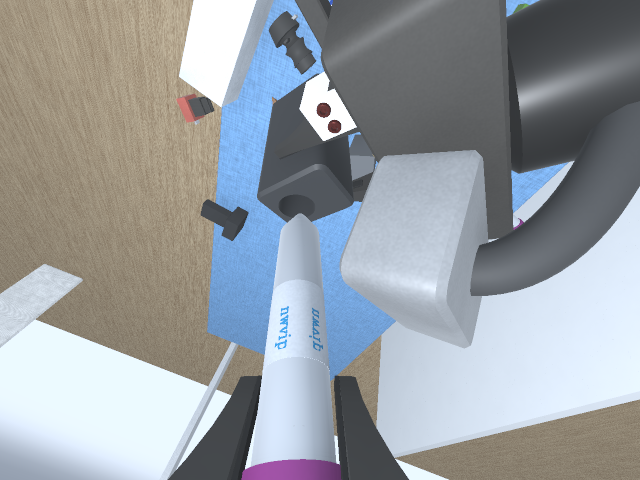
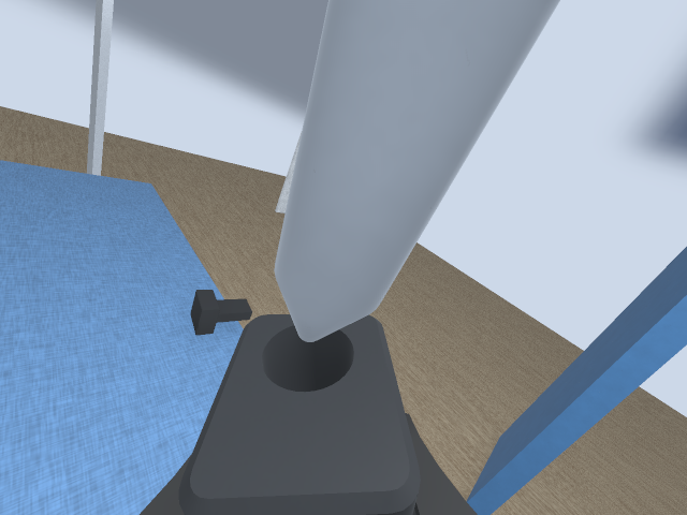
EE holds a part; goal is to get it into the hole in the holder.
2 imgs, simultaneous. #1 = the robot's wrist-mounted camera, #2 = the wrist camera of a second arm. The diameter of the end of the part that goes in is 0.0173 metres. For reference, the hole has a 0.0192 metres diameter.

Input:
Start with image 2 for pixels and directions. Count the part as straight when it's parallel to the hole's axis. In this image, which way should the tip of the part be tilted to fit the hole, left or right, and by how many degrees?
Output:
Right, 14 degrees

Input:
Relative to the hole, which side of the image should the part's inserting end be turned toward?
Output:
Right

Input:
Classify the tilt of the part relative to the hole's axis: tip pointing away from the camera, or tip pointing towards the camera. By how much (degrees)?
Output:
Away, 15°

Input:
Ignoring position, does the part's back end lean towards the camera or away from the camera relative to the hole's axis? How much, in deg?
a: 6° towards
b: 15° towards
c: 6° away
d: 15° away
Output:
b

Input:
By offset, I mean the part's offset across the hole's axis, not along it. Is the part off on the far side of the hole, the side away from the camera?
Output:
No

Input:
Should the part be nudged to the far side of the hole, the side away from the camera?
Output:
Yes
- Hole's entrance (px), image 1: (297, 207)
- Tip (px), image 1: (300, 217)
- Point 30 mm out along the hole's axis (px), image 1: (293, 258)
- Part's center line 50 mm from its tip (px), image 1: (298, 295)
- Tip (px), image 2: (309, 332)
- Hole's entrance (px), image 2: (308, 352)
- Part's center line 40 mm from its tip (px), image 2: (396, 106)
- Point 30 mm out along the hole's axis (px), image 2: (301, 215)
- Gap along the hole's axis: 8.0 mm
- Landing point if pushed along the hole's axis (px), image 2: (310, 363)
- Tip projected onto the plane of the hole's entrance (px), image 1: (300, 204)

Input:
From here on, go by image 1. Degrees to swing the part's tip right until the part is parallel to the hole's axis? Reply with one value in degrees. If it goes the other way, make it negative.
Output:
1
